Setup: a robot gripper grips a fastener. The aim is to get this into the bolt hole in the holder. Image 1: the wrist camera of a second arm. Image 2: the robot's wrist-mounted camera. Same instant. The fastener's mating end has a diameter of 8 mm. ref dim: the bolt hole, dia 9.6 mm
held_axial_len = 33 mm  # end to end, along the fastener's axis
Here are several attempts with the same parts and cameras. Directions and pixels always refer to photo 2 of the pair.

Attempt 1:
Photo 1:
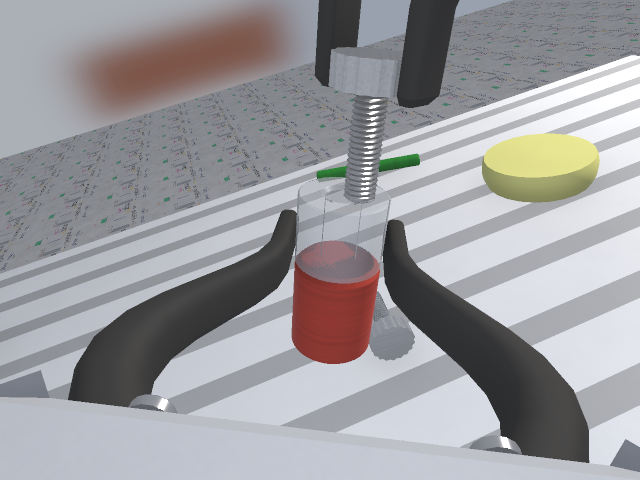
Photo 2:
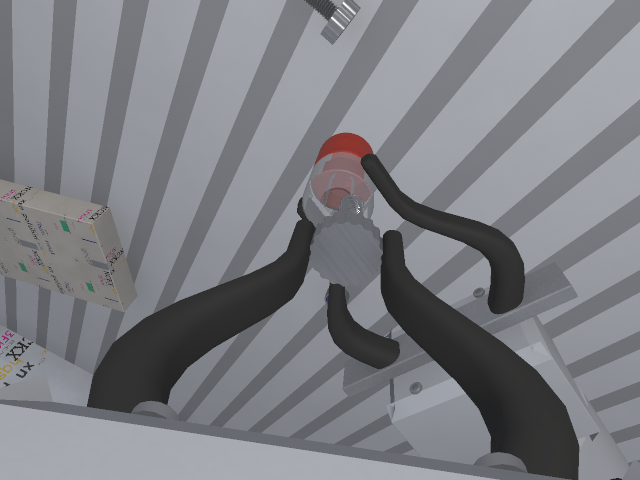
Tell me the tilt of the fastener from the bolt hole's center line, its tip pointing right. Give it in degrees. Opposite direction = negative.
0
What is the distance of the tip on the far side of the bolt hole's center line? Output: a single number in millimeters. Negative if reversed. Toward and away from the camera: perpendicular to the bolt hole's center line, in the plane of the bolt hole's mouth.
-0.6
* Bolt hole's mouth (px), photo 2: (337, 204)
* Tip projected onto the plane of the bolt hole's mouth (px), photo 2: (351, 204)
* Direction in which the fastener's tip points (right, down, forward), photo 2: [0.11, -0.45, 0.88]

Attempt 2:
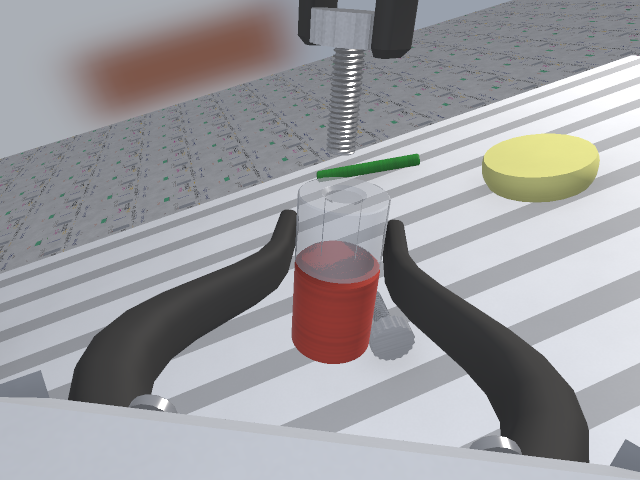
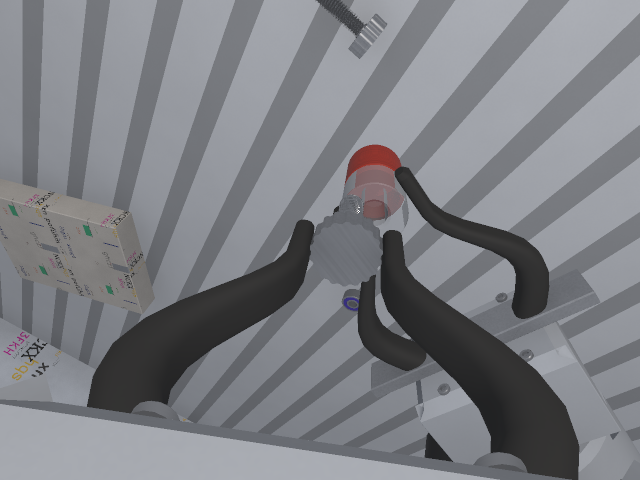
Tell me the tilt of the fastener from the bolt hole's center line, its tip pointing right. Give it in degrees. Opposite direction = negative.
0
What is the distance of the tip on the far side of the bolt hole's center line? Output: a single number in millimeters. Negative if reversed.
-6.6
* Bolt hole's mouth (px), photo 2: (374, 215)
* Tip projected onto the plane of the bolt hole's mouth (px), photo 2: (352, 196)
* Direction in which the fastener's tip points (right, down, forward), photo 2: [0.11, -0.45, 0.88]

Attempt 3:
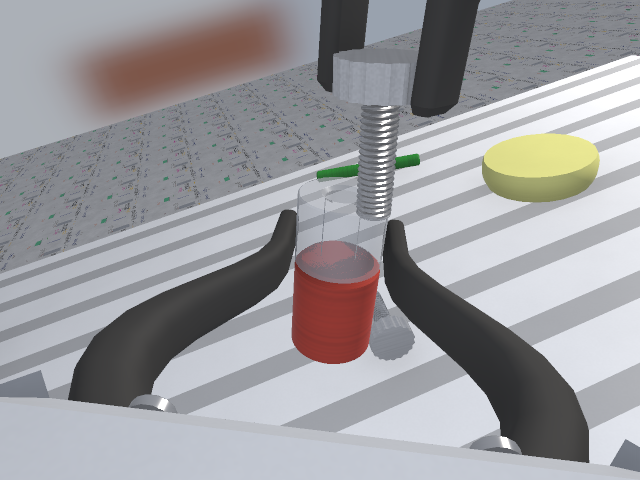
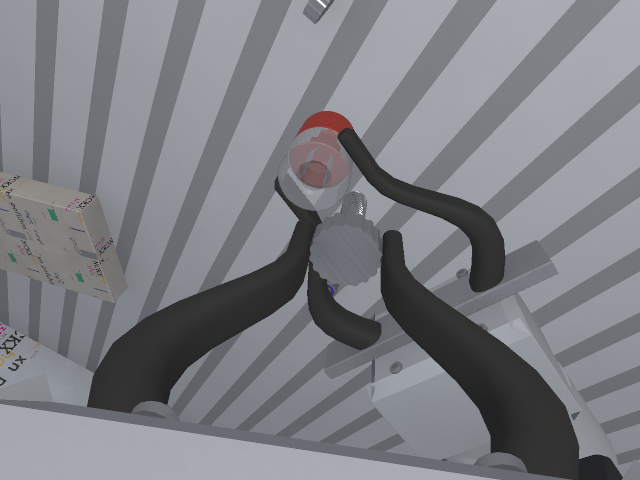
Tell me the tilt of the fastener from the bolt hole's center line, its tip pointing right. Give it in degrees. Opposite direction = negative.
1
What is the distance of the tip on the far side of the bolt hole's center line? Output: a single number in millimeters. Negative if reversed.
4.1
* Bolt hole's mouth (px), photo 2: (313, 178)
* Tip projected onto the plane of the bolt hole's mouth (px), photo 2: (355, 199)
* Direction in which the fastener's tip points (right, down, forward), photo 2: [0.15, -0.50, 0.85]

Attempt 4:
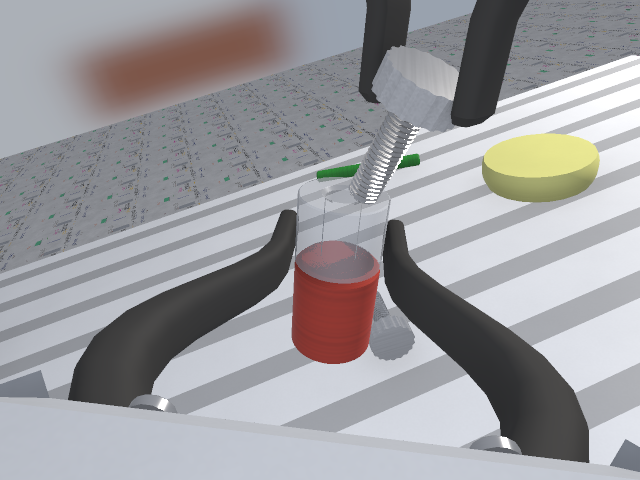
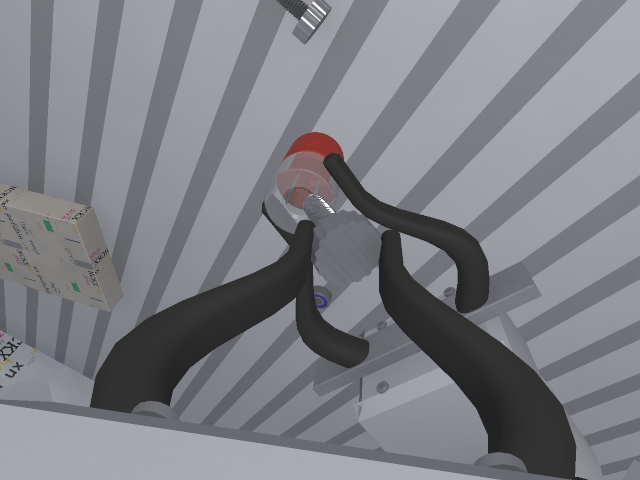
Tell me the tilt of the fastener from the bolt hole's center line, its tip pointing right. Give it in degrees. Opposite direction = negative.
-22
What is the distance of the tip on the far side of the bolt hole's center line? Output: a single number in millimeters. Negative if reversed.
-2.2
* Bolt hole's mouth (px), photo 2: (299, 203)
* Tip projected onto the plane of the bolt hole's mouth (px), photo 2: (314, 202)
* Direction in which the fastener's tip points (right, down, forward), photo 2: [-0.29, -0.45, 0.84]

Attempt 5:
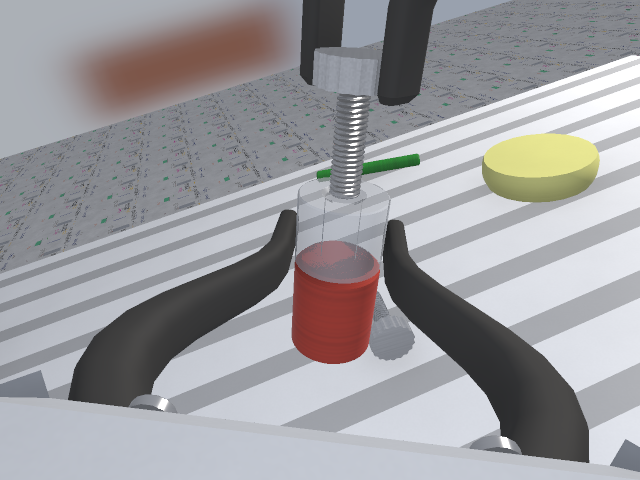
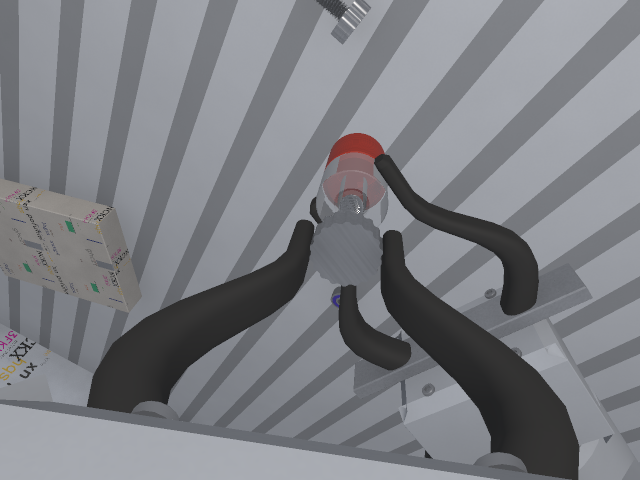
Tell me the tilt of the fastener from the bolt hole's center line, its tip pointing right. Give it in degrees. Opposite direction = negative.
0
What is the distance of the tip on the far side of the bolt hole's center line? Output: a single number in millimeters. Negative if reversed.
0.0
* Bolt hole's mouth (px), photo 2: (351, 205)
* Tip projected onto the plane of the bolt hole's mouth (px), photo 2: (351, 205)
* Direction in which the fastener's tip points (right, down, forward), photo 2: [0.11, -0.45, 0.88]

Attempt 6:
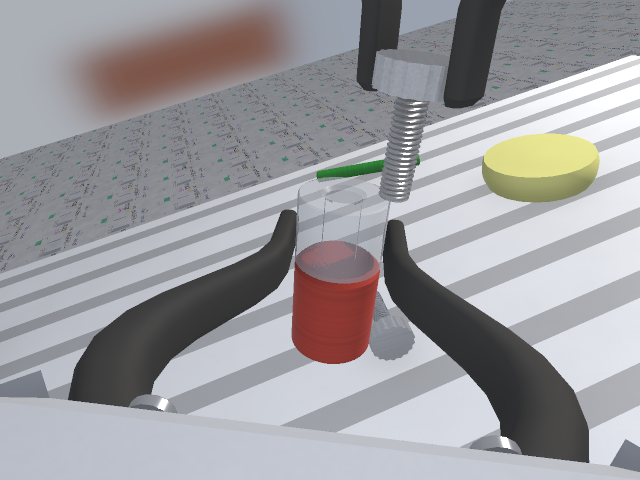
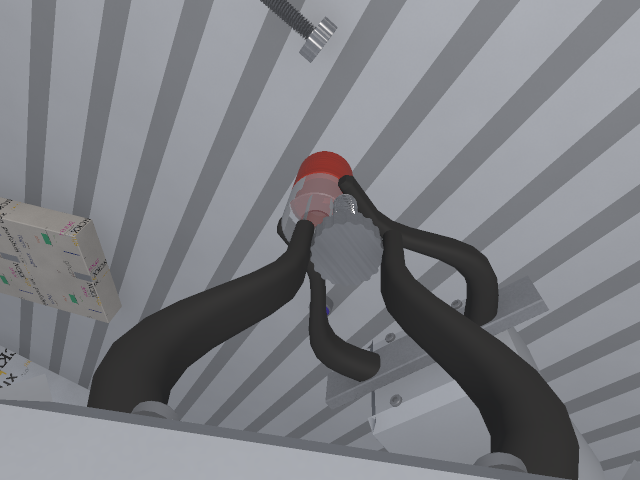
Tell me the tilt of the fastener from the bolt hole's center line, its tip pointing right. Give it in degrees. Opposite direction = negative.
-2
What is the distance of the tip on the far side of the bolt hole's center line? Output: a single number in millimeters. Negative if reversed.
-9.1
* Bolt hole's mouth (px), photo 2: (316, 225)
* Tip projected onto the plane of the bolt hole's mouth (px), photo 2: (345, 204)
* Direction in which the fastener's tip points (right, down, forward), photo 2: [0.04, -0.46, 0.89]
